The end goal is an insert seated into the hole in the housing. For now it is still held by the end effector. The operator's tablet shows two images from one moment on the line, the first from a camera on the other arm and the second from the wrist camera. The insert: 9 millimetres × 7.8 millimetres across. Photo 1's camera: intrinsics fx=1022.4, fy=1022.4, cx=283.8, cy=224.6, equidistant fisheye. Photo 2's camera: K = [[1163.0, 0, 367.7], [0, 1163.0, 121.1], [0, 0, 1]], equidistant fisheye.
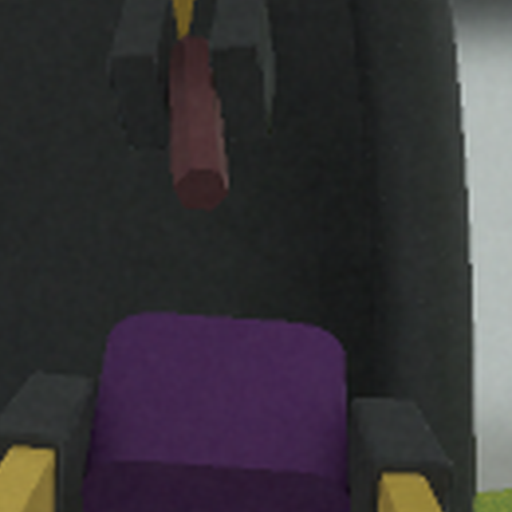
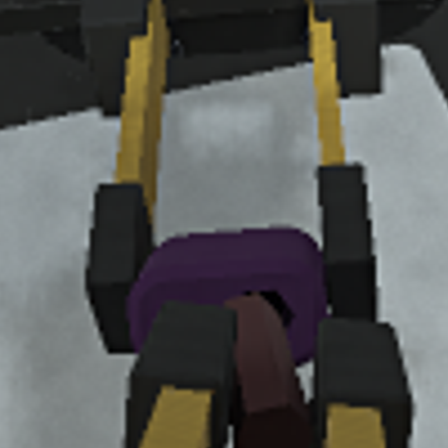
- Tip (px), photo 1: (201, 189)
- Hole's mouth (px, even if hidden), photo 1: (183, 351)
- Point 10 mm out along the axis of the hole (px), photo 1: (188, 301)
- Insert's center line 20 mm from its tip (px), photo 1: (196, 119)
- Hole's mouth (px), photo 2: (263, 317)
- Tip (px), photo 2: (247, 322)
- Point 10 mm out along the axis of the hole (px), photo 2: (260, 335)
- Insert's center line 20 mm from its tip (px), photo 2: (258, 370)
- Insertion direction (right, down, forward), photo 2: [-0.05, -0.11, 0.99]
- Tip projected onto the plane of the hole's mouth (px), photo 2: (256, 274)
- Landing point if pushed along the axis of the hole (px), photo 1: (186, 315)

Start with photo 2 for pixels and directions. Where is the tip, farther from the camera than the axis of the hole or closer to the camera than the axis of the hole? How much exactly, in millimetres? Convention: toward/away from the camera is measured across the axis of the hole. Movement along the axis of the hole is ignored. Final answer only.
7.0 mm closer

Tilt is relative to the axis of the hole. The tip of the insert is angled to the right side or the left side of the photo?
It is angled to the left side.

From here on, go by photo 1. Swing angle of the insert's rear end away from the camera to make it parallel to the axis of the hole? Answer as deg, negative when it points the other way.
-2

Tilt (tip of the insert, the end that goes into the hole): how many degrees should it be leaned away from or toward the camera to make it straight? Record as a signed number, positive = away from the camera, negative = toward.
2°
